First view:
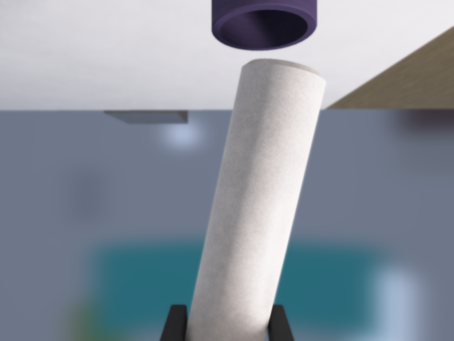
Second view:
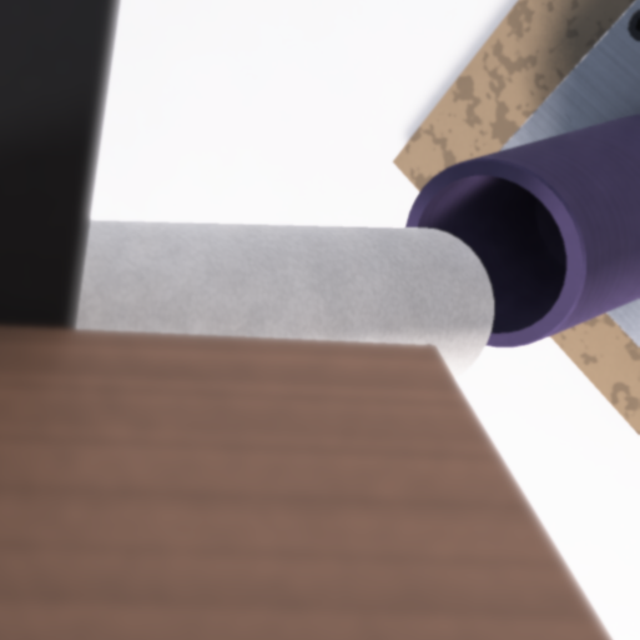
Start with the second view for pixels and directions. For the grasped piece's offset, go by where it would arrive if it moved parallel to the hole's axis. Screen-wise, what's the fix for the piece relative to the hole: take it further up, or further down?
Take it further up on the screen.
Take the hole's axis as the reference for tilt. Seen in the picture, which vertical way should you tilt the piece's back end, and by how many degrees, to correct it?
Down, 12°
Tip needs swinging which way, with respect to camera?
Toward the camera.
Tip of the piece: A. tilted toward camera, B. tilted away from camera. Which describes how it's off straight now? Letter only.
B
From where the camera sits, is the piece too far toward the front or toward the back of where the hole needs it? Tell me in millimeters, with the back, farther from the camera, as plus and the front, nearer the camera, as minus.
+4.7 mm
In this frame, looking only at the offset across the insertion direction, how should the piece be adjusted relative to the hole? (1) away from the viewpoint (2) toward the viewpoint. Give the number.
2
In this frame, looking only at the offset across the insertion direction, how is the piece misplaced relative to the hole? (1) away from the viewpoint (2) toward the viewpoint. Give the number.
1
